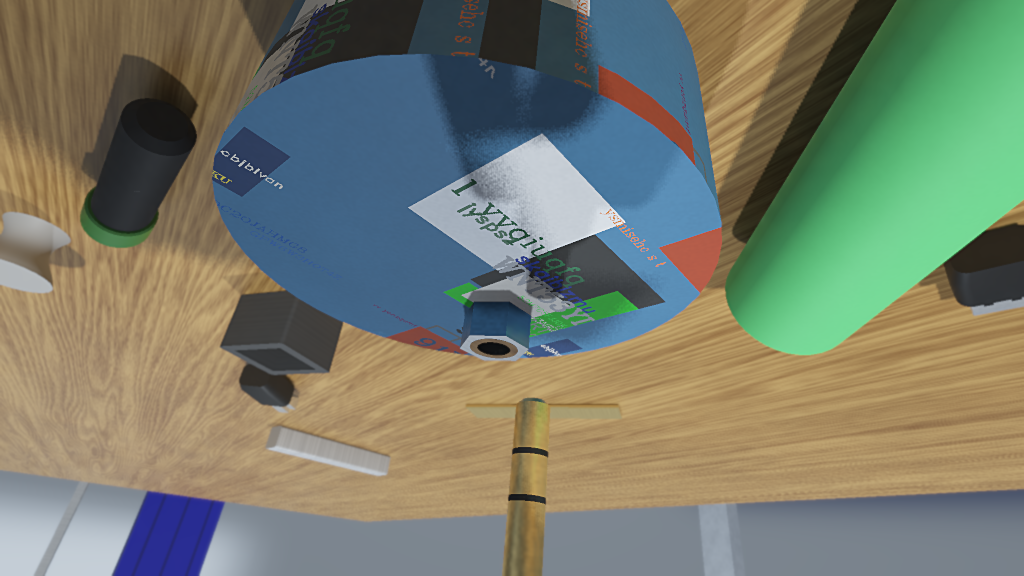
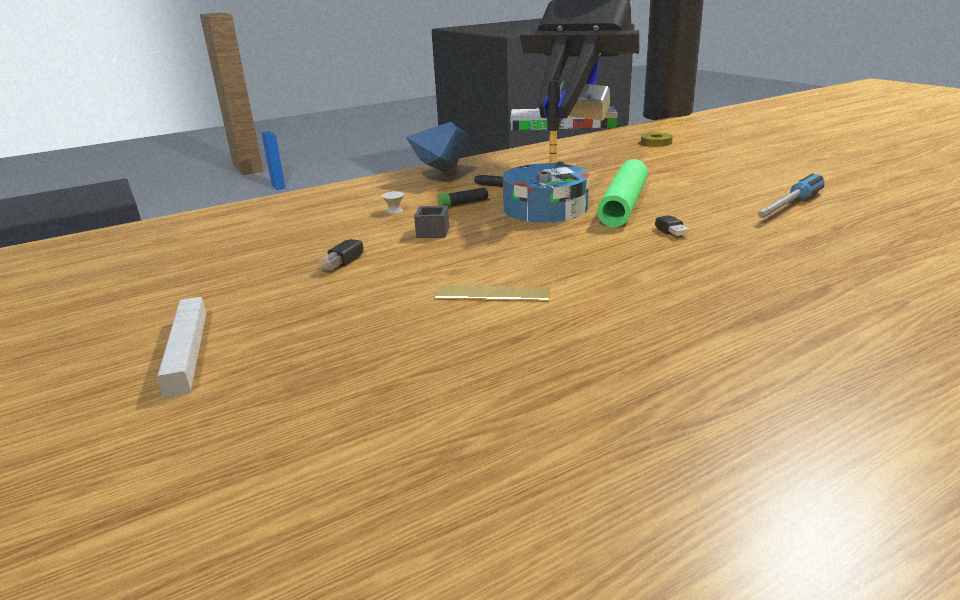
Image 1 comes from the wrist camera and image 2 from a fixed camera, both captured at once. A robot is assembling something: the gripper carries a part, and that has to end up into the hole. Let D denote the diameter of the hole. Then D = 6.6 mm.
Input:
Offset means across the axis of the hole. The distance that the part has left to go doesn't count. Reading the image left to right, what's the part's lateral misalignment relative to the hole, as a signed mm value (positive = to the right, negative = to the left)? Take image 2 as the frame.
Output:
+8.1 mm

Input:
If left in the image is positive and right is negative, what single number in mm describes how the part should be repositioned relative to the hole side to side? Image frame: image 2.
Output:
+8.1 mm

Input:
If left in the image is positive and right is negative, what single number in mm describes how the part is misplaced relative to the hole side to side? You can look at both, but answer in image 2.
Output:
-8.1 mm

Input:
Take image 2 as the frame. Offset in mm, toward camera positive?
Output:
2.4 mm

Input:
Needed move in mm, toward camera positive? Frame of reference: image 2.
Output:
-2.4 mm
